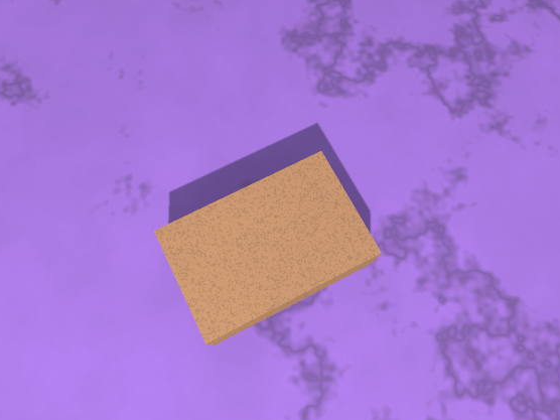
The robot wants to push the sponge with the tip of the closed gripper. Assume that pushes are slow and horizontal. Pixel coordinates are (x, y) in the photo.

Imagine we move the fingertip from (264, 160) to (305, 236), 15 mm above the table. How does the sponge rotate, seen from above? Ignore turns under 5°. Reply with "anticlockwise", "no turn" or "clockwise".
clockwise
